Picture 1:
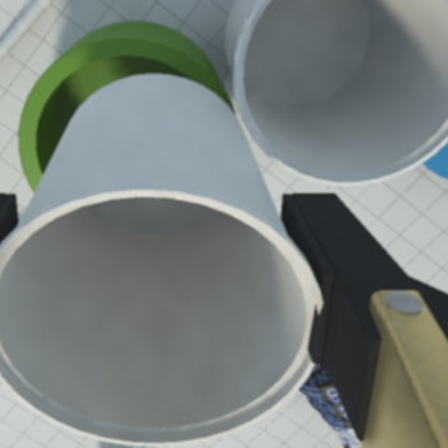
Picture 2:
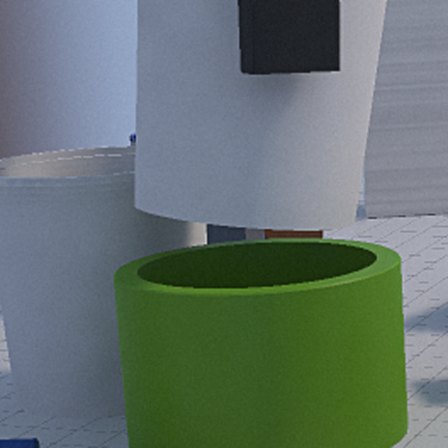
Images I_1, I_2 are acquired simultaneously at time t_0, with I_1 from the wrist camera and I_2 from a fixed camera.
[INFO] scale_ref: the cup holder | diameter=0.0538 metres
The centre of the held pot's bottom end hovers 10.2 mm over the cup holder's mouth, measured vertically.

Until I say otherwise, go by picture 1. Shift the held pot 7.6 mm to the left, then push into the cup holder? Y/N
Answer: No. Tilt the held pot's back end 9° nearer to the camera, pivoting on its leading end. Then make that move, and guide it straight in.
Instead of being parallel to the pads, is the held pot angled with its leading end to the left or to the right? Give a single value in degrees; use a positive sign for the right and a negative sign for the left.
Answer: 2
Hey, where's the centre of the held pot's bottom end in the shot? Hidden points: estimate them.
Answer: (154, 160)
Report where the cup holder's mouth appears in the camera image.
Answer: (128, 148)
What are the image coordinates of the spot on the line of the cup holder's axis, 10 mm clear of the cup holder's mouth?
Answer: (126, 160)
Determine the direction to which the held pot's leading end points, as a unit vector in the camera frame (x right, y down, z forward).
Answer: [0.03, -0.43, 0.90]
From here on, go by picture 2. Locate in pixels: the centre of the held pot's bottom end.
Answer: (245, 213)
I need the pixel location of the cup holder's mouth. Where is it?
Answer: (257, 263)
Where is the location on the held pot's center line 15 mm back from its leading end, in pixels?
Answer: (250, 147)
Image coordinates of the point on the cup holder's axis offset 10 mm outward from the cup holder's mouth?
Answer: (254, 219)
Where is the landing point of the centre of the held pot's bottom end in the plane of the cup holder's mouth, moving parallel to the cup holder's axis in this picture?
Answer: (248, 258)
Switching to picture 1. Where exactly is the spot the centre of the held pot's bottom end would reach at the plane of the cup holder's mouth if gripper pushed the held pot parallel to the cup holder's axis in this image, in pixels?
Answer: (155, 147)
